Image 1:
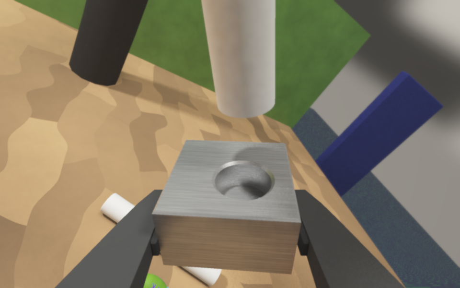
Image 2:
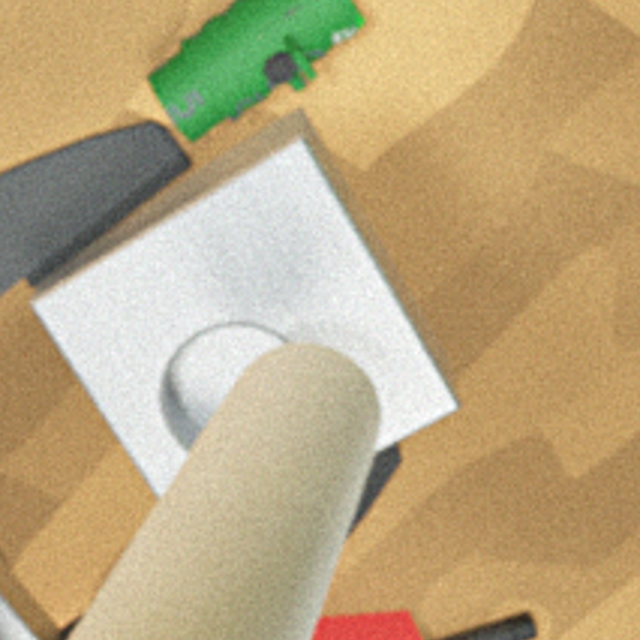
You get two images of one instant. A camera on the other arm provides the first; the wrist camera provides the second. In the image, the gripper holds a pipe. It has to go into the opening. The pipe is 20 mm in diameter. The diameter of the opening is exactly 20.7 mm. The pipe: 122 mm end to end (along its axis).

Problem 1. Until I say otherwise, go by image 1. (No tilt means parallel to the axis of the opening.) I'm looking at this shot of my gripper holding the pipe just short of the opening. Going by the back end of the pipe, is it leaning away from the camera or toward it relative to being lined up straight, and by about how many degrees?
Toward the camera, 7.4°
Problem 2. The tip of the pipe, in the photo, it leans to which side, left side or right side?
right
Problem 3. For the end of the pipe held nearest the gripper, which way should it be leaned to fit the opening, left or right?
right
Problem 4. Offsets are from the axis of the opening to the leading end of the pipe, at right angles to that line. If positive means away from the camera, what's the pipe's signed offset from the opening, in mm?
+11.1 mm
